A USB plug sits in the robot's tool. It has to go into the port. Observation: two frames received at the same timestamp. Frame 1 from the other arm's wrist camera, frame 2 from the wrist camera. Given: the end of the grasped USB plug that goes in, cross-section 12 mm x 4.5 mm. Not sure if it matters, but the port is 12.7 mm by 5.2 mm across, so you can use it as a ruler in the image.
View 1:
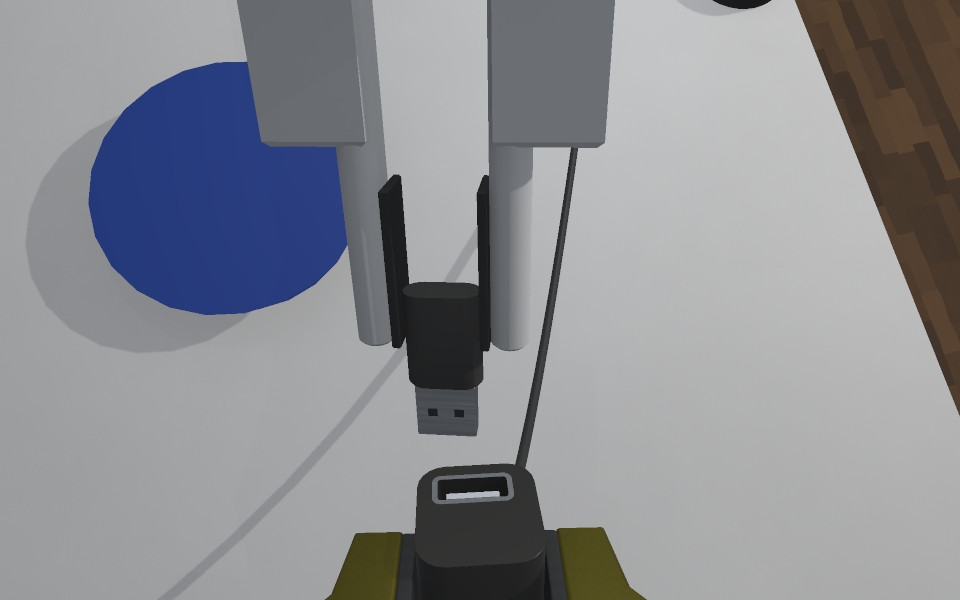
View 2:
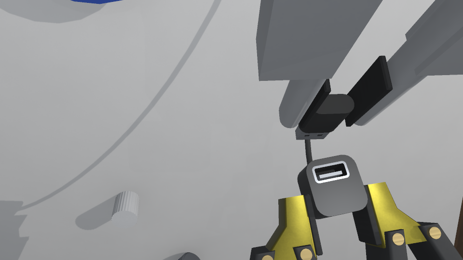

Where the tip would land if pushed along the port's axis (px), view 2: [309, 134]

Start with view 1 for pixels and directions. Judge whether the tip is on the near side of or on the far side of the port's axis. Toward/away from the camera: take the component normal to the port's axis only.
Far side

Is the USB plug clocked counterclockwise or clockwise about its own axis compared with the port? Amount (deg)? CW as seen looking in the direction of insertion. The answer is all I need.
9° clockwise

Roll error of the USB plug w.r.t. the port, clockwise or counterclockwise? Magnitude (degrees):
9° clockwise
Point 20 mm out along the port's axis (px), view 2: [348, 160]
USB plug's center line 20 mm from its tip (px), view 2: [322, 117]
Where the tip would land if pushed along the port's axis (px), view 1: [448, 429]

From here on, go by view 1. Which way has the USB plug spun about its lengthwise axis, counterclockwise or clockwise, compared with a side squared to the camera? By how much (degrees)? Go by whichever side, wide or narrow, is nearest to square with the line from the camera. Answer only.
10° clockwise
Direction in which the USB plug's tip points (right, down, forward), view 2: [0.00, 0.34, 0.94]
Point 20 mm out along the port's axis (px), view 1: [469, 395]
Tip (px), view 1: [448, 429]
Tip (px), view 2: [309, 134]
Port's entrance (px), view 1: [472, 488]
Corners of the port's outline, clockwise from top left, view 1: [437, 480], [506, 476], [509, 496], [437, 500]
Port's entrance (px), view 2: [330, 172]
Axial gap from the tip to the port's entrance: 0.1 mm
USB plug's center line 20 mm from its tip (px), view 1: [444, 344]
